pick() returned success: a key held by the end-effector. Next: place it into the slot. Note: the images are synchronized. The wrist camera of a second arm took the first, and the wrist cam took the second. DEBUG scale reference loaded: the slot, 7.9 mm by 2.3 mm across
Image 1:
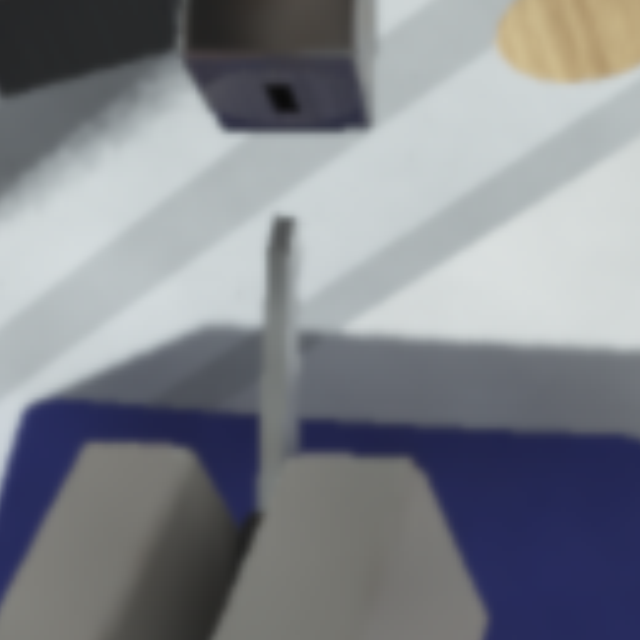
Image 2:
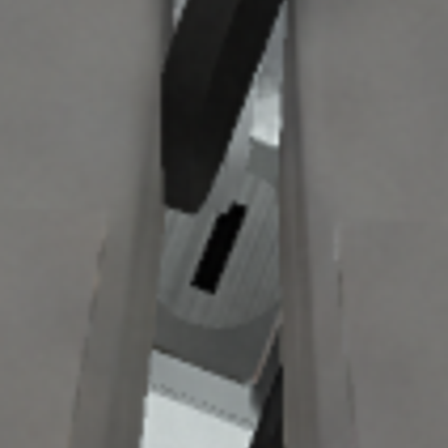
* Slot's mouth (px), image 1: (282, 98)
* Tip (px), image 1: (287, 217)
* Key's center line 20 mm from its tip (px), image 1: (279, 459)
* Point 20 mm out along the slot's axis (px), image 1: (276, 340)
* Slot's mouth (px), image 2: (219, 246)
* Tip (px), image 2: (229, 178)
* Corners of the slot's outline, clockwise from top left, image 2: (224, 198), (249, 207), (214, 295), (189, 285)
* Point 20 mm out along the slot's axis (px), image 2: (206, 190)
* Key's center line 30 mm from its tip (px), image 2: (236, 41)
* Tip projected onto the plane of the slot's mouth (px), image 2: (234, 204)
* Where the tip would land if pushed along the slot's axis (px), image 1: (290, 112)
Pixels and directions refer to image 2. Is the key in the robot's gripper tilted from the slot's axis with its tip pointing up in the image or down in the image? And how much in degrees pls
Down, 3.8 degrees
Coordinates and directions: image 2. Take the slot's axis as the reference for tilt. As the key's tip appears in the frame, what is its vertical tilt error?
Tip tilted down
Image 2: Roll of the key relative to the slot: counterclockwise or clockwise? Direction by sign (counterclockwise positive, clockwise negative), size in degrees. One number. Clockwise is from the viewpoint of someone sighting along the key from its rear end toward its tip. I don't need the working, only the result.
1.9
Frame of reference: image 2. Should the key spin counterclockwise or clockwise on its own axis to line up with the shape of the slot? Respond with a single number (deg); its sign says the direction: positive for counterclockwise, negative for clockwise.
-1.9
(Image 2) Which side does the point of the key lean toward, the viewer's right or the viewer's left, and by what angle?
The viewer's left, 3.2°
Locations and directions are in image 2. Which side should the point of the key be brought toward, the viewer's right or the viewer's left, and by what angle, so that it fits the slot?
The viewer's right, 3.2°
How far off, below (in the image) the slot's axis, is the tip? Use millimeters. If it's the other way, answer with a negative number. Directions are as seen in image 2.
-3.6
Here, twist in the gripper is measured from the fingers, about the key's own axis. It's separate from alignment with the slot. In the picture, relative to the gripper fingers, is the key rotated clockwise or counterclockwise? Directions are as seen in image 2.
It's rotated clockwise.
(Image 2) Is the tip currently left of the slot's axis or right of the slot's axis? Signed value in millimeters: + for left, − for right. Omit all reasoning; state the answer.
-1.2
